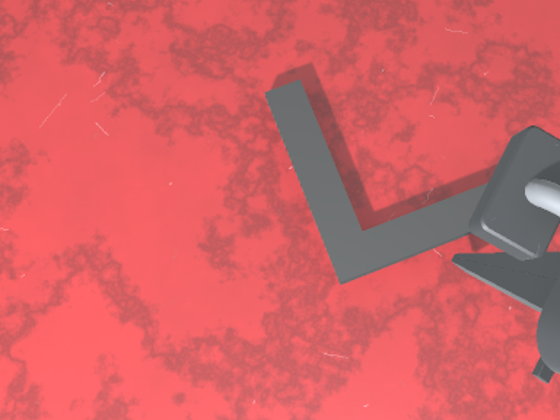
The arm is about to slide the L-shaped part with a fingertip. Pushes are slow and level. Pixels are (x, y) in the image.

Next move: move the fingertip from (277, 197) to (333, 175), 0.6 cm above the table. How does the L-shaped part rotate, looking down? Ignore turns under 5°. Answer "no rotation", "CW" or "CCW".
CW
